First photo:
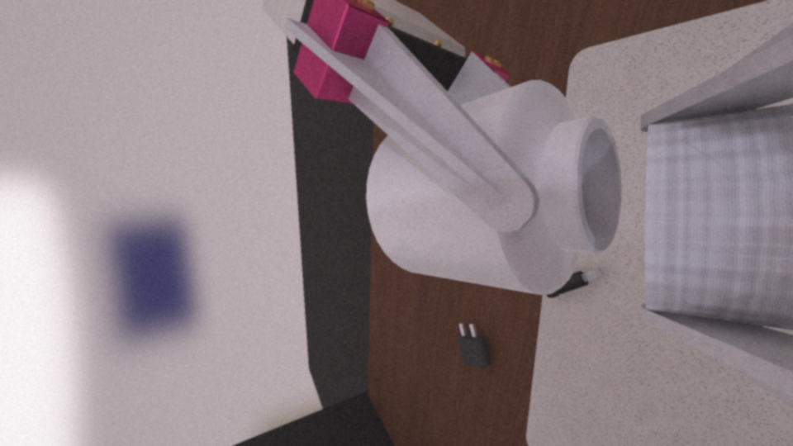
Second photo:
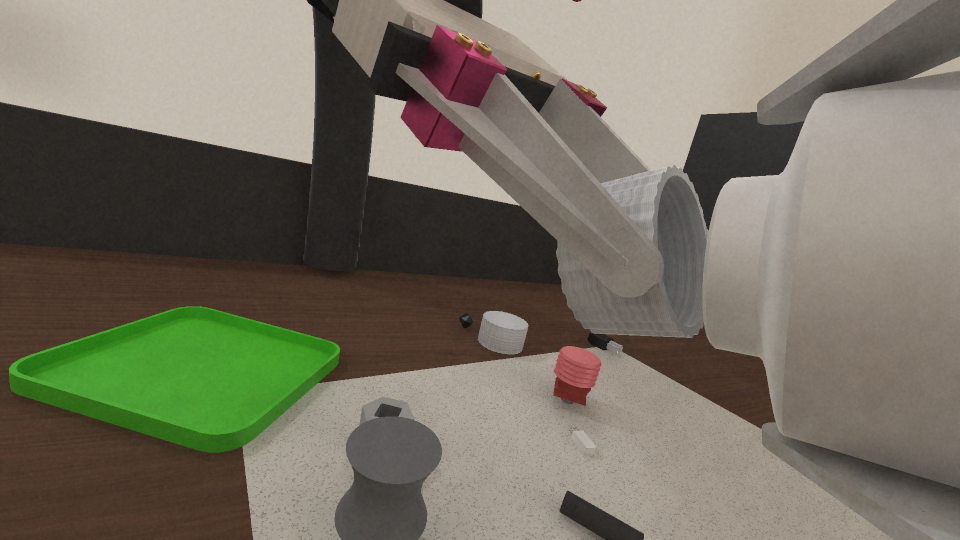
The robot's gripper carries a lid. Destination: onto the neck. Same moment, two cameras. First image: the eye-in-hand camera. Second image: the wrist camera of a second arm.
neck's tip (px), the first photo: [602, 185]
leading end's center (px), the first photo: [647, 217]
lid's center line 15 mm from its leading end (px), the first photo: [725, 217]
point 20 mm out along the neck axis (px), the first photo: [690, 178]
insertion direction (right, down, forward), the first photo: [-0.65, 0.00, 0.76]
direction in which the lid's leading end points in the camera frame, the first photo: [-0.77, -0.01, 0.64]
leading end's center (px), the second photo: [686, 250]
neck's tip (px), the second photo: [724, 264]
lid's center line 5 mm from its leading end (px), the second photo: [668, 252]
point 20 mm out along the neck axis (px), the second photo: [643, 259]
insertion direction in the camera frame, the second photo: [0.73, 0.09, -0.68]
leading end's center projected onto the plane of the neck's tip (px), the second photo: [733, 252]
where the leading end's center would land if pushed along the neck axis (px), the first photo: [600, 217]
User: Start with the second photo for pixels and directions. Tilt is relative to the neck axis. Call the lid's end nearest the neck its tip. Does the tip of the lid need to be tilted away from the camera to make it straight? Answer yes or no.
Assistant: yes
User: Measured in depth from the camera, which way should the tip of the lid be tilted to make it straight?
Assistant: Away from the camera
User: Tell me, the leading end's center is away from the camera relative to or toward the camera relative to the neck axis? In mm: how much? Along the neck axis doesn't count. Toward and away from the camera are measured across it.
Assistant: away, 9.8 mm
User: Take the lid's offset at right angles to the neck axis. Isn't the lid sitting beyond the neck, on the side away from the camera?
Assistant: Yes
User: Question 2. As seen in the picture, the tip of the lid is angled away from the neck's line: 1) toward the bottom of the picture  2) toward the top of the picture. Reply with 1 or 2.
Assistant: 2
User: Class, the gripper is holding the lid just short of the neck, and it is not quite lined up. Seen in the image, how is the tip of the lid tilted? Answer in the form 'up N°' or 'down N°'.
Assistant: up 9°
